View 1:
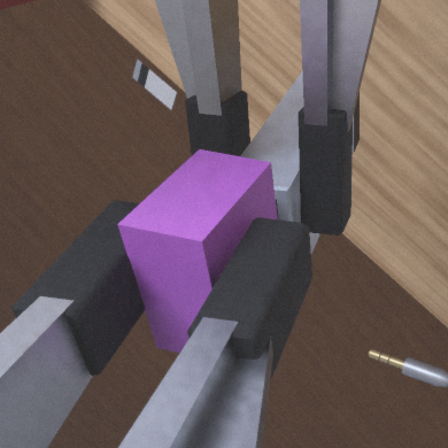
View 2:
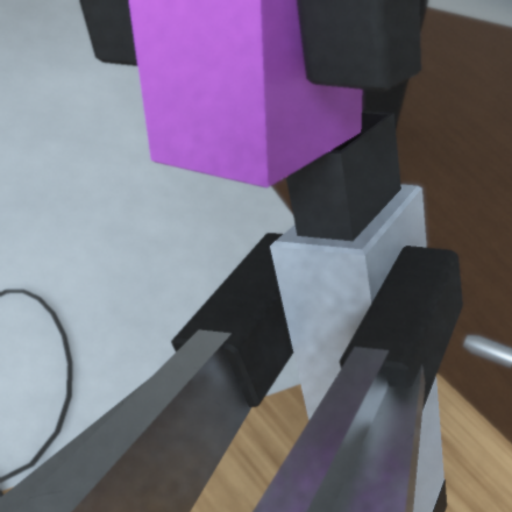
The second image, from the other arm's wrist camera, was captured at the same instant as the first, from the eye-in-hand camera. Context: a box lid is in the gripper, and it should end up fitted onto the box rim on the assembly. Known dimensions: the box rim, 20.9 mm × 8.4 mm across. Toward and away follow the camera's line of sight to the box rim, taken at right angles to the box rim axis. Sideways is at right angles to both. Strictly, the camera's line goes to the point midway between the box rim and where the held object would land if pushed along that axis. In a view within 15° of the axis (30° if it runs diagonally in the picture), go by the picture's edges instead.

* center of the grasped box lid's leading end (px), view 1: (245, 217)
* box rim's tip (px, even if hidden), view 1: (242, 274)
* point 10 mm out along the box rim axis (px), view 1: (225, 305)
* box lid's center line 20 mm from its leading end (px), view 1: (189, 284)
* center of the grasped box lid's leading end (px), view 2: (270, 146)
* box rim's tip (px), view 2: (342, 129)
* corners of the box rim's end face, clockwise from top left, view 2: (280, 148), (343, 109), (394, 113), (340, 153)
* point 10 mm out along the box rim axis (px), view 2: (332, 57)
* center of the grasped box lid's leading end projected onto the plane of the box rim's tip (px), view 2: (273, 160)
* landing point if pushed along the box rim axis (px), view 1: (248, 212)
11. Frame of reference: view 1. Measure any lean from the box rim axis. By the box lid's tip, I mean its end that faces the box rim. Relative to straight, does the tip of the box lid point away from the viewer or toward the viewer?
toward
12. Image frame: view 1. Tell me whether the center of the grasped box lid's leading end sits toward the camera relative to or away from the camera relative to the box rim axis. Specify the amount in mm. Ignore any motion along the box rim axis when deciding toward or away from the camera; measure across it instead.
toward, 14.4 mm
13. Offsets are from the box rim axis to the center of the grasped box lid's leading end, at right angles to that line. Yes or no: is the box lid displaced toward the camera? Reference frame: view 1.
Yes
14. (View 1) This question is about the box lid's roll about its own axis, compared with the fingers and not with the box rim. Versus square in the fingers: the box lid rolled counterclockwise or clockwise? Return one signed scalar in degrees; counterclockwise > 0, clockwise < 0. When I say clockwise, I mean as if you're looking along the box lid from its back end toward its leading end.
0.0
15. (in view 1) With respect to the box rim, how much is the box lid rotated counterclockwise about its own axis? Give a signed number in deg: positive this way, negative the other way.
-0.3
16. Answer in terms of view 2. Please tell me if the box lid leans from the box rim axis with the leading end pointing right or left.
left
